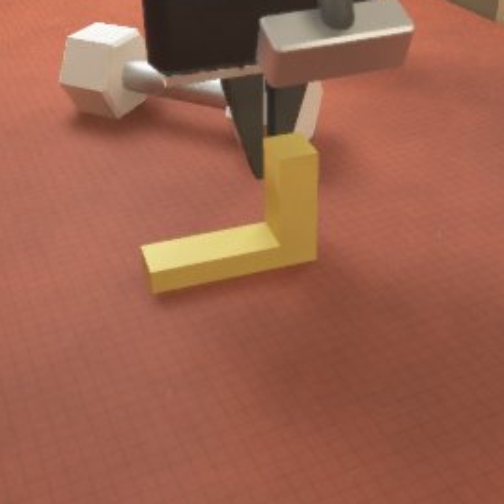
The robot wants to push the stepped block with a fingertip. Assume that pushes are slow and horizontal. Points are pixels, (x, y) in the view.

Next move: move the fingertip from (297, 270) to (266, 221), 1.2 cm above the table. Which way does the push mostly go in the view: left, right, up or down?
up

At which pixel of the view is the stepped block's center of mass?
(257, 223)

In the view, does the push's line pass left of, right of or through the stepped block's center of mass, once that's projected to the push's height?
Right of it

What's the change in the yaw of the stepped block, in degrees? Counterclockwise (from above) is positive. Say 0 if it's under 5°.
38
